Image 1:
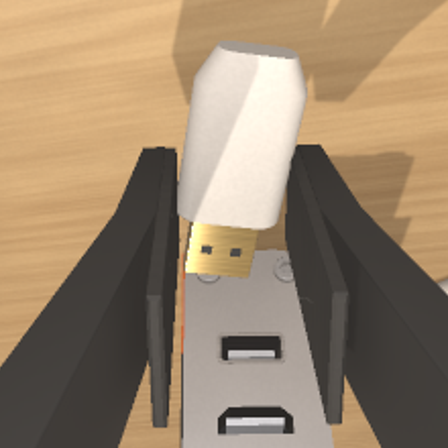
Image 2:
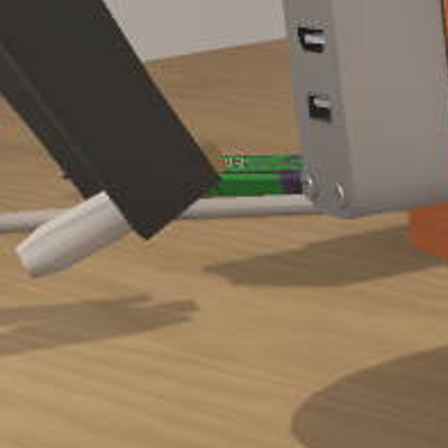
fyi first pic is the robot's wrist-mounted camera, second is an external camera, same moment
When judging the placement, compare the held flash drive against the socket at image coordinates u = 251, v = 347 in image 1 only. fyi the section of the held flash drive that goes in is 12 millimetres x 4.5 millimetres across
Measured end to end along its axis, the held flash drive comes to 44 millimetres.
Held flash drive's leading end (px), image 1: (215,268)
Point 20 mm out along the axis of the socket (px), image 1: (254,303)
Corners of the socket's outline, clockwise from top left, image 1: (220,336), (280,335), (282,359), (221,360)
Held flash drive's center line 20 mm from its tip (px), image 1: (233,176)
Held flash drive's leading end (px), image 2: (219,153)
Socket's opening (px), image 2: (319,108)
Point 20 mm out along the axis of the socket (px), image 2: (227,123)
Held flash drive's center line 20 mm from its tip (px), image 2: (131,203)
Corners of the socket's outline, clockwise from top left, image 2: (307,94), (329,98), (332,122), (310,117)
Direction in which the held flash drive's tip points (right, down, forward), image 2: [0.84, -0.50, 0.21]
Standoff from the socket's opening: 25 mm
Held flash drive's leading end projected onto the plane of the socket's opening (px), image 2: (335,134)
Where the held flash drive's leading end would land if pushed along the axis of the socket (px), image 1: (216,325)
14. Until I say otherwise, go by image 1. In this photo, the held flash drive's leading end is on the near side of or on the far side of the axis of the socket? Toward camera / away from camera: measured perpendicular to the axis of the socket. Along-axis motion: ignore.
Far side
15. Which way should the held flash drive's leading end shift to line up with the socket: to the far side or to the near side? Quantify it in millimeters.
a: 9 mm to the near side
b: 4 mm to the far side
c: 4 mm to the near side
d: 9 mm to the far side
c
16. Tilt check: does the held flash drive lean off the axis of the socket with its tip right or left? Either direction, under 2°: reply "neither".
Left
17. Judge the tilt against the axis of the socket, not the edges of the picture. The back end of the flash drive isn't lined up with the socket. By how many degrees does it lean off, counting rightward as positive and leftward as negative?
+8°
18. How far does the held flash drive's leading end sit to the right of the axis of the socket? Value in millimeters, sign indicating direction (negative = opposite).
-7
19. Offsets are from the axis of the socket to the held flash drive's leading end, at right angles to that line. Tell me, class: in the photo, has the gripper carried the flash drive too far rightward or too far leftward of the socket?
It has carried it too far leftward.
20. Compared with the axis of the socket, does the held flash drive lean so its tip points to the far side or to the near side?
Near side
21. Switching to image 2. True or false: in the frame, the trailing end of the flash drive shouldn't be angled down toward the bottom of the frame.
True
